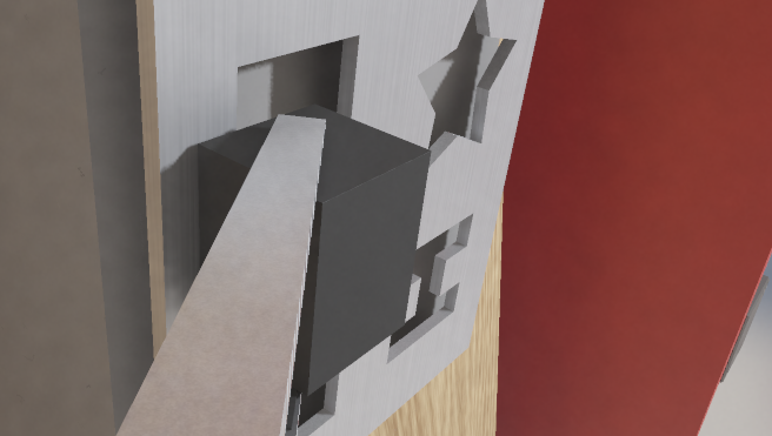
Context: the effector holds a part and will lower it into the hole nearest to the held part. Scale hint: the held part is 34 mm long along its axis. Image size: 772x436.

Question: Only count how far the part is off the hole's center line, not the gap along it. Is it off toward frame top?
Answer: No

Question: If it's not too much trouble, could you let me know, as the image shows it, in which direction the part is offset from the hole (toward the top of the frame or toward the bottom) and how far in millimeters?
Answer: Toward the bottom of the frame, 17.3 mm

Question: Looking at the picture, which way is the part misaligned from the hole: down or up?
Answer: Down

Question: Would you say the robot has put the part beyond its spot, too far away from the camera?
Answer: No

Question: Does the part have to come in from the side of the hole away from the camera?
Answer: No

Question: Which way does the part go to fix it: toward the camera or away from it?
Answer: Away from the camera, 5.9 mm.
